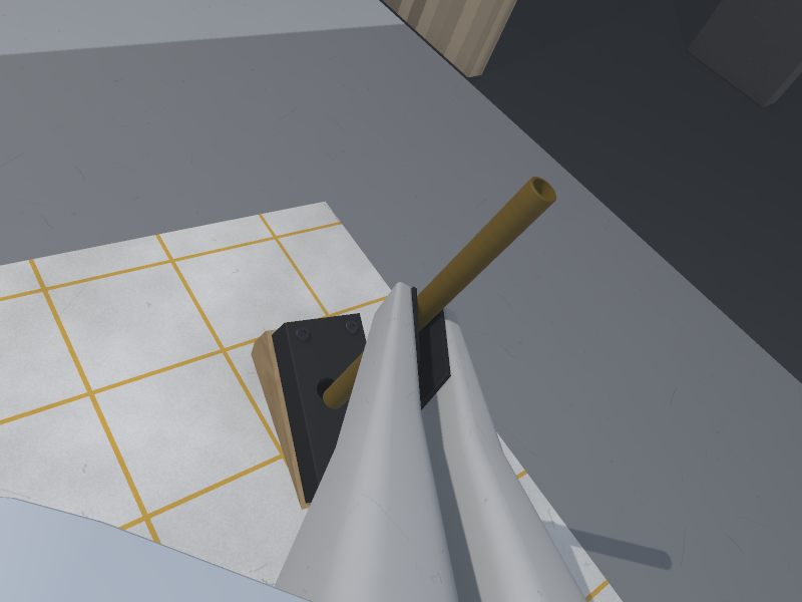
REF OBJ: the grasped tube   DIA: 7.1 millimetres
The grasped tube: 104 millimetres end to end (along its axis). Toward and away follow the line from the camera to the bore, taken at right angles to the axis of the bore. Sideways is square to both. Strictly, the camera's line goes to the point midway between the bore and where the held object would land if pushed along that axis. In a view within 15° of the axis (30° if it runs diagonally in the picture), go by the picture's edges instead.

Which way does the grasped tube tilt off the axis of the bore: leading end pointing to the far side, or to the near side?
near side
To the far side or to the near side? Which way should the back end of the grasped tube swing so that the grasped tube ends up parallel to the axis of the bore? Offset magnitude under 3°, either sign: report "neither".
near side
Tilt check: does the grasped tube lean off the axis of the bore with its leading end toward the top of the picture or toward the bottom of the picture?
down
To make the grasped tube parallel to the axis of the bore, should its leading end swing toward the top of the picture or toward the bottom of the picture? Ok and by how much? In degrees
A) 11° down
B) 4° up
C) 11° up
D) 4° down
C
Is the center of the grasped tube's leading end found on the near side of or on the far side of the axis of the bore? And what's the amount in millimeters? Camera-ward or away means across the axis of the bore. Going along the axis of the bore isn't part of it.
near side, 12 mm
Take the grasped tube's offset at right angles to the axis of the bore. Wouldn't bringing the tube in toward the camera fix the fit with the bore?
No
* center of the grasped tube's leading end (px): (333, 398)
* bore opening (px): (328, 389)
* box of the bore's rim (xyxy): [317, 378, 338, 400]
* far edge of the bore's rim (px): (337, 384)
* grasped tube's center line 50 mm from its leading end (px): (412, 319)
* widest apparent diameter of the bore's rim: 23 px
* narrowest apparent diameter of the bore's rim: 21 px
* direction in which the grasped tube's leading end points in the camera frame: [-0.50, 0.53, 0.68]
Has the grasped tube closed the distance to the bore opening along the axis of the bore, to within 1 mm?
no
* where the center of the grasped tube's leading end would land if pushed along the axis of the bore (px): (304, 412)
